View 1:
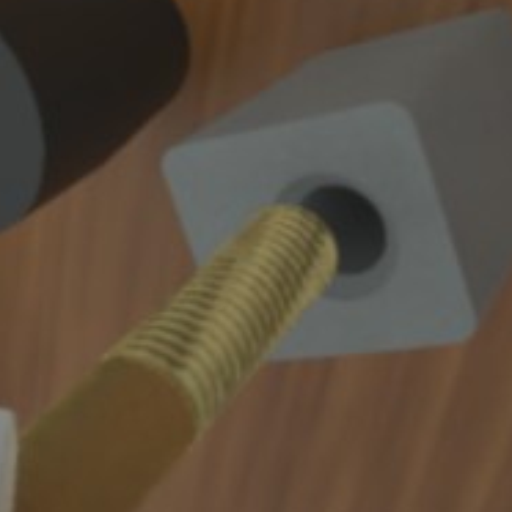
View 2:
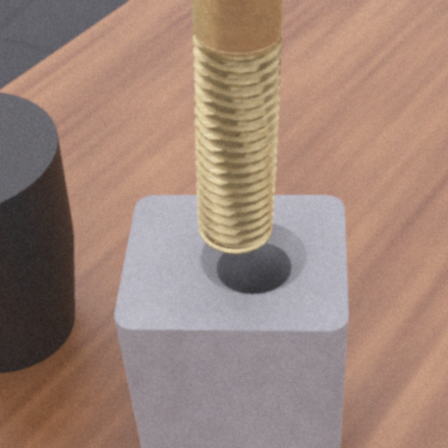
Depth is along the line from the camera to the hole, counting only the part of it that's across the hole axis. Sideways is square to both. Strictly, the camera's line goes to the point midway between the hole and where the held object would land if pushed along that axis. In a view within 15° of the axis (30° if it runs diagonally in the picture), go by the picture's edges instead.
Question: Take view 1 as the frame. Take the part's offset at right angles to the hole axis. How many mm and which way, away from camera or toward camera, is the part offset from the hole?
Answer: 1.5 mm away from the camera.
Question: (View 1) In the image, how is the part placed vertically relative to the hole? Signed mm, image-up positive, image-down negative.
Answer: +2.1 mm
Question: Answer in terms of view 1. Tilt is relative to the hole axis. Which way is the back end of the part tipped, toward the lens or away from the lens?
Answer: Toward the lens
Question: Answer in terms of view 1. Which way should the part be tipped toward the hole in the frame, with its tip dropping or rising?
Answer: dropping
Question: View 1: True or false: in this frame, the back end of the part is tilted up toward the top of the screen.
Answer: False
